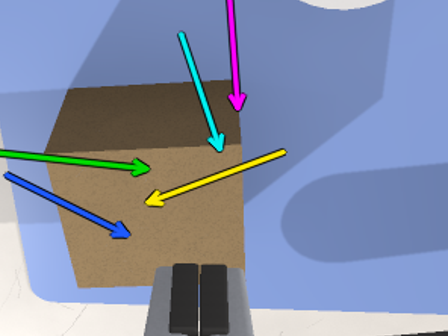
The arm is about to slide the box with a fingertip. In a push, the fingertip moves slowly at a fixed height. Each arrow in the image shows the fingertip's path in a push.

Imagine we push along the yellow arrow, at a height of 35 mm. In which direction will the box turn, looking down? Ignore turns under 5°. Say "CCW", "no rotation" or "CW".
no rotation
